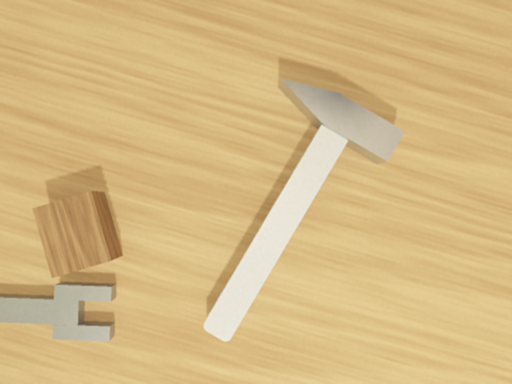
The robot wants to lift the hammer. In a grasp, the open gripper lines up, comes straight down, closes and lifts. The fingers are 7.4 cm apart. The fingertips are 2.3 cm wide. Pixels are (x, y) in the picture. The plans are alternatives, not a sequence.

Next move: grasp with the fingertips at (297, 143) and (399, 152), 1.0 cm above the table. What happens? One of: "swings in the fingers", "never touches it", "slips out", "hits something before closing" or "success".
success

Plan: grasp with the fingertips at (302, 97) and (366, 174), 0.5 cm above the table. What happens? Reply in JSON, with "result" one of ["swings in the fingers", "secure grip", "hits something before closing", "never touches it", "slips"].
{"result": "hits something before closing"}

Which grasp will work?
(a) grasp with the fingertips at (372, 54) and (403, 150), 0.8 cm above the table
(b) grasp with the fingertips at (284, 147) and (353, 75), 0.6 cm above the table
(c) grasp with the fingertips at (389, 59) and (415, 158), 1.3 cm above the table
(b)

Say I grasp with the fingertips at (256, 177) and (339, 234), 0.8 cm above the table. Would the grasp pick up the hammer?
Yes.
